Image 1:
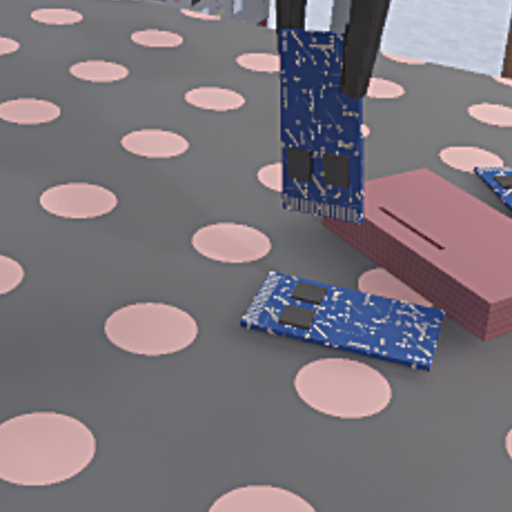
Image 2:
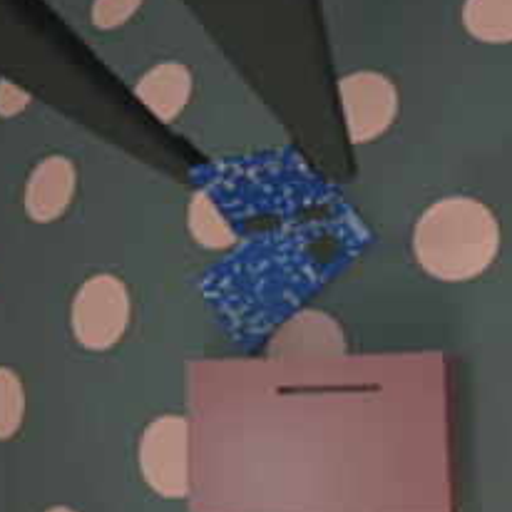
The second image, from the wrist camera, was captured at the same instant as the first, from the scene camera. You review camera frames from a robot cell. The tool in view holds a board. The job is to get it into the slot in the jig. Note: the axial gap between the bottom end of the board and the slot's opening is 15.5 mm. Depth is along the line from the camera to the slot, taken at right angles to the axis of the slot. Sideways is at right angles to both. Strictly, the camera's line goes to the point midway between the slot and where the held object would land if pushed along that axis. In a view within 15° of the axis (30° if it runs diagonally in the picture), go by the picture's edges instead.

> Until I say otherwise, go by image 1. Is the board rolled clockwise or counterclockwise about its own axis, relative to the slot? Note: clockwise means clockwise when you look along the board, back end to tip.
Counterclockwise

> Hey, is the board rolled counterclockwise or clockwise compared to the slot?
Counterclockwise

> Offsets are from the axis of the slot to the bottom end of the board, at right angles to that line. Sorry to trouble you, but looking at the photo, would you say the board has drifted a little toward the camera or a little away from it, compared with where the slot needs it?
toward

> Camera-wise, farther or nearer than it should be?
Nearer

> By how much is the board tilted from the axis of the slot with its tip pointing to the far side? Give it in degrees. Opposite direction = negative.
-12

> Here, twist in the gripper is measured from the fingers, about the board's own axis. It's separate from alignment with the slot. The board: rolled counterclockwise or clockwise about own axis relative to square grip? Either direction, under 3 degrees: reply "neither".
Counterclockwise

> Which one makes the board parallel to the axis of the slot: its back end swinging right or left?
Right

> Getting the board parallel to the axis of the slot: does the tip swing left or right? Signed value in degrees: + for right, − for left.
-8

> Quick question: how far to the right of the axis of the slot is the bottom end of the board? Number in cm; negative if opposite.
-2.72

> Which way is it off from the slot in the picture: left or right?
Left

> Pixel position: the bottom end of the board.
[322, 215]

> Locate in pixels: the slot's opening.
[410, 227]

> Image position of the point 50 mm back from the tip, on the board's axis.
[319, 45]

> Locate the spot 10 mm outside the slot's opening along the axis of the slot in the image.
[414, 199]

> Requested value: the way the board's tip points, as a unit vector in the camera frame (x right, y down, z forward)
[0.02, 1.00, 0.08]

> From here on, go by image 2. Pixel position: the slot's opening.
[327, 389]

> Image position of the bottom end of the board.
[293, 229]

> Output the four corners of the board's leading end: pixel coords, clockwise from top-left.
[239, 237], [347, 215], [348, 221], [240, 242]

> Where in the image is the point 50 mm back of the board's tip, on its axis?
[262, 162]

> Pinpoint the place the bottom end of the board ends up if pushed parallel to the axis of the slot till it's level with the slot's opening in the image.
[313, 245]

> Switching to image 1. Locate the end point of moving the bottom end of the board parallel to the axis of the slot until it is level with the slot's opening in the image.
[316, 262]
